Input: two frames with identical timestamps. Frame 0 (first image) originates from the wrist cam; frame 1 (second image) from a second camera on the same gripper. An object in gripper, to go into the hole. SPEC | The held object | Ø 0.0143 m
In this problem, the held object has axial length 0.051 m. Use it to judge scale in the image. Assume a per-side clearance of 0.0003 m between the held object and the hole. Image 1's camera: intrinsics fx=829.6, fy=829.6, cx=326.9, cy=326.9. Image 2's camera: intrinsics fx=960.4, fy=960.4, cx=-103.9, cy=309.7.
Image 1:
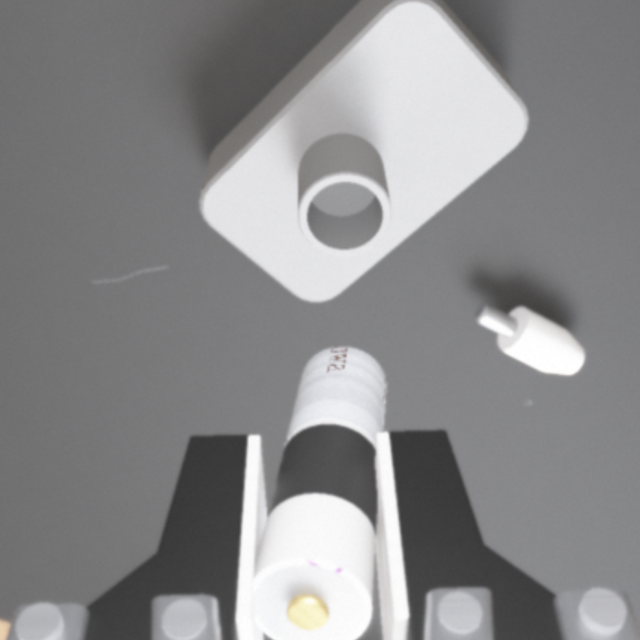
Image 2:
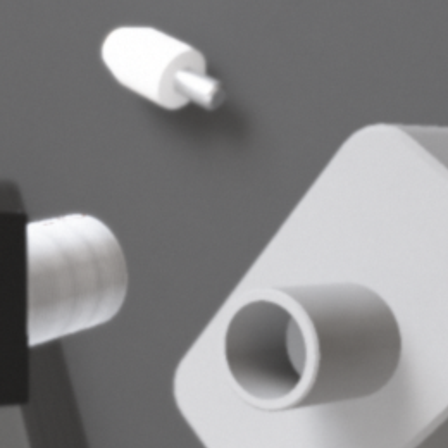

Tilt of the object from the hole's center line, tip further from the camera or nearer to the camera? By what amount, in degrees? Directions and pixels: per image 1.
9° further

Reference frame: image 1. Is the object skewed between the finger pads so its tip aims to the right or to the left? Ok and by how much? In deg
7° right

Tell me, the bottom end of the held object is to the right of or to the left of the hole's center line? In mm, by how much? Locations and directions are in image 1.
2 mm left

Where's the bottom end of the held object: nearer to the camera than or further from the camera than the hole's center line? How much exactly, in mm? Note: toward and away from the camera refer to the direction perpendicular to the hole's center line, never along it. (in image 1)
13 mm further
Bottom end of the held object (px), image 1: (343, 383)
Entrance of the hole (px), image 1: (344, 216)
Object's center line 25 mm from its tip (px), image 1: (329, 474)
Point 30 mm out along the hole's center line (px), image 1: (352, 303)
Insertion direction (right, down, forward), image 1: [-0.02, -0.58, 0.81]
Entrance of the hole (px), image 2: (263, 350)
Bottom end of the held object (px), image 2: (85, 269)
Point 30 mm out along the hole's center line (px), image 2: (107, 368)
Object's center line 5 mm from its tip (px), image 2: (58, 276)
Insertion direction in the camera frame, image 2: [0.87, -0.06, 0.48]
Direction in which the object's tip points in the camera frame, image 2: [0.79, -0.20, 0.57]
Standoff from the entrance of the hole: 34 mm
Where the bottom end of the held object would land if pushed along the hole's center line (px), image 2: (267, 259)
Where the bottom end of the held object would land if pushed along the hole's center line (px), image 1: (337, 275)

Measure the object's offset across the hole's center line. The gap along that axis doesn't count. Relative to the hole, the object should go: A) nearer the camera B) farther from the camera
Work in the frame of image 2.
B

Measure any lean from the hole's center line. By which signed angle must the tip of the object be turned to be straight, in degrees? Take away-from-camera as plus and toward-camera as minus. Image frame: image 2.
-6°

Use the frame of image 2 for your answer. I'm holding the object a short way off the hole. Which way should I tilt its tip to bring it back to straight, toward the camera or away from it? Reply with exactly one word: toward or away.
toward
